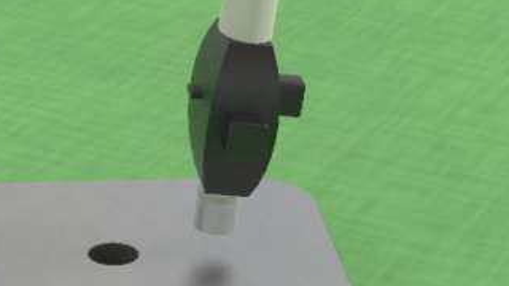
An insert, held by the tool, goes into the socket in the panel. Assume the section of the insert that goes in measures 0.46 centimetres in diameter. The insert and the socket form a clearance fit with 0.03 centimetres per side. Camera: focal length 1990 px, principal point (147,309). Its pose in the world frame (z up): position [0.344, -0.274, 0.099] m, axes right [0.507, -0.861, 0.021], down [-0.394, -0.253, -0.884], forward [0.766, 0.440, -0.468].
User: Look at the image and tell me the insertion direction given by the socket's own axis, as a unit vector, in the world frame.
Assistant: [0.00, 0.00, -1.00]

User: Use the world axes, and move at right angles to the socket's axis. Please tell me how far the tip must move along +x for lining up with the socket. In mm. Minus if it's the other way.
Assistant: -6.4

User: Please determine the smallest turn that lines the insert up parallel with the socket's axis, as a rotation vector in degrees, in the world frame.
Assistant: [-4, -6, 0]

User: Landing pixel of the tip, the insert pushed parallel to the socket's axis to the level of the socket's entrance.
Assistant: (212,250)

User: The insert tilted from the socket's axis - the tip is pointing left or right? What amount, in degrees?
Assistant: left, 7°

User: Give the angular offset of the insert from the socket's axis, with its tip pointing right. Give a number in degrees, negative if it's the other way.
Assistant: -7

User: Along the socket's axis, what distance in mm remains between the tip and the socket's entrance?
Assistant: 2.8 mm

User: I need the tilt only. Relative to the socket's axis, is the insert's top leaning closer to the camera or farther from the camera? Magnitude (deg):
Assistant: farther, 3°

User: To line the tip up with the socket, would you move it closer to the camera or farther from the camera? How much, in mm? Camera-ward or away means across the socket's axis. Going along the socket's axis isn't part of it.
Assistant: closer, 1.4 mm

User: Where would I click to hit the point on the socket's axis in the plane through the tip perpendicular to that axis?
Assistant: (113,230)

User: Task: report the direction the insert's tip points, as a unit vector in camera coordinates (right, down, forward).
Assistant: [-0.14, 0.90, 0.42]

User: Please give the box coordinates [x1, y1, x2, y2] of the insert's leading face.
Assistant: [191, 218, 234, 235]

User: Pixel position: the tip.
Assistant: (213,227)

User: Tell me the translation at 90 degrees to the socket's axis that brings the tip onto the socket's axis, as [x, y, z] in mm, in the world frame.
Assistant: [-6.4, 8.4, 0.0]

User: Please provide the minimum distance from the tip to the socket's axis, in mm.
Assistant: 10.6 mm

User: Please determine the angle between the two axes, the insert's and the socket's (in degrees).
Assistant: 7°
